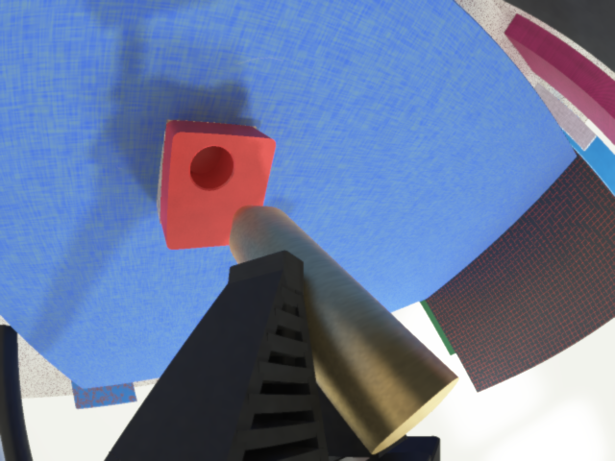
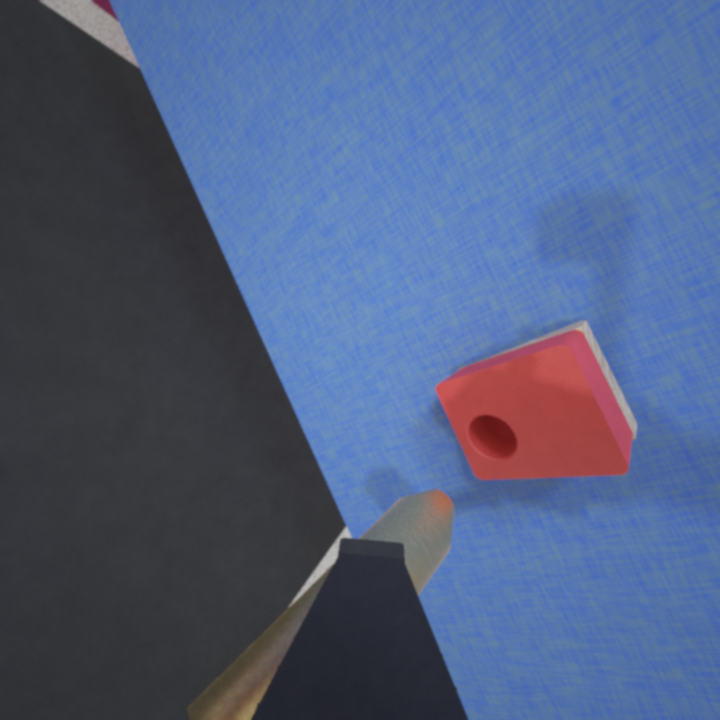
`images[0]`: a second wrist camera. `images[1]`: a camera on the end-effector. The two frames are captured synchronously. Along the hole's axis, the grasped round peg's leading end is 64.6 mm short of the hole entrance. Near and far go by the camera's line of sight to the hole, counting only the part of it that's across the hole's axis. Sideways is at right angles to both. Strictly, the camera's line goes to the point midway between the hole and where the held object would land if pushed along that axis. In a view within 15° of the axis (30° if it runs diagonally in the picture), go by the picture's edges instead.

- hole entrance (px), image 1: [212, 168]
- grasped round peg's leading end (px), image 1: [246, 219]
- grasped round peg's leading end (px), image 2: [440, 502]
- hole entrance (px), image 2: [490, 437]
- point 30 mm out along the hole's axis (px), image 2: [470, 462]
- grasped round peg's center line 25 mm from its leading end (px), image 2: [409, 540]
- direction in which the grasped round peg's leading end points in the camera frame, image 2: [0.69, -0.29, 0.67]
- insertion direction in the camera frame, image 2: [0.67, -0.27, 0.69]
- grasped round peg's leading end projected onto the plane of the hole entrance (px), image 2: [492, 439]
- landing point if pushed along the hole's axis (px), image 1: [210, 169]

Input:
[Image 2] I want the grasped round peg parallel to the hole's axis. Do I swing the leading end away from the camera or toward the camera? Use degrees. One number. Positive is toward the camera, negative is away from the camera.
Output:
-2

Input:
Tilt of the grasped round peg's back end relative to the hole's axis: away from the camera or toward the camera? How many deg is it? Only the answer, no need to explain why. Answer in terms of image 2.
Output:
away, 2 degrees

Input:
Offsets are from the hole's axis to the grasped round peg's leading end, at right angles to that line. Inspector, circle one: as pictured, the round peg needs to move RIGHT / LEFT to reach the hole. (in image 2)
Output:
Left

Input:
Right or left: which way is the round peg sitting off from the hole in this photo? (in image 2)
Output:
right

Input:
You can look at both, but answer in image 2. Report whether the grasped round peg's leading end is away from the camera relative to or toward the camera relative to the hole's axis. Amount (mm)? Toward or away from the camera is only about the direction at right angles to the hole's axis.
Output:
away, 0.1 mm
